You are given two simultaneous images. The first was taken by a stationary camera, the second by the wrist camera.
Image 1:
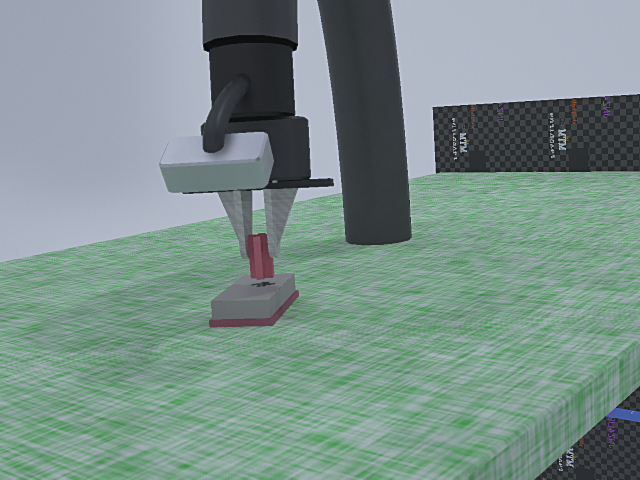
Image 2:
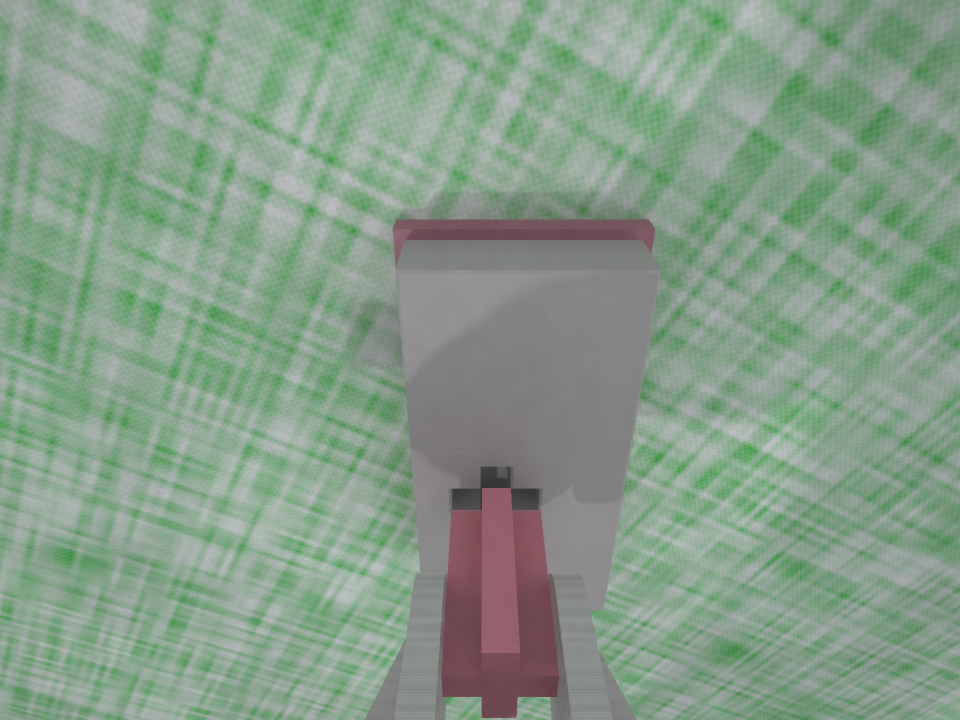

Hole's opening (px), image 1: [263, 284]
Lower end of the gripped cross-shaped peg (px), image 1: [262, 277]
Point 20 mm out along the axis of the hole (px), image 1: [261, 258]
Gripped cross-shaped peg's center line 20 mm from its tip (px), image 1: [260, 251]
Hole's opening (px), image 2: [495, 501]
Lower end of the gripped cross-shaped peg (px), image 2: [495, 520]
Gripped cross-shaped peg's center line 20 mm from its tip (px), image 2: [498, 609]
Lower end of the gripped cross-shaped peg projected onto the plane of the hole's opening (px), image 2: [495, 501]
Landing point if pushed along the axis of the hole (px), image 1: [263, 284]
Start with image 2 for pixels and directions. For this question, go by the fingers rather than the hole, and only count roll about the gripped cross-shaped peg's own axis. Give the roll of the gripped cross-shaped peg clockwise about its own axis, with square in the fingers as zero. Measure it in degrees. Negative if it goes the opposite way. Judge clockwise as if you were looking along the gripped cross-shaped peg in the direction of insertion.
0.0
